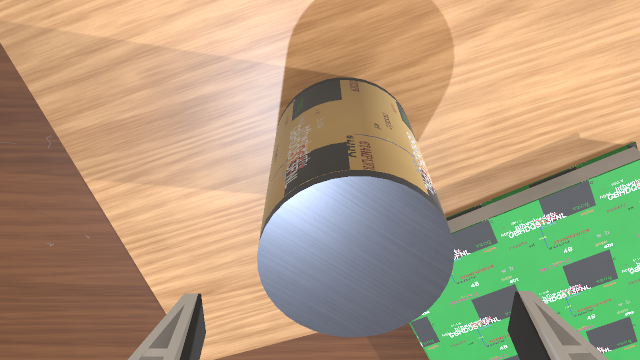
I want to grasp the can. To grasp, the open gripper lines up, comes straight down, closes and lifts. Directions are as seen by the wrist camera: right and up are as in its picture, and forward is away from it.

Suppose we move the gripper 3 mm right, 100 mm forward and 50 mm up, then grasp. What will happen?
It slips out as the fingers close.
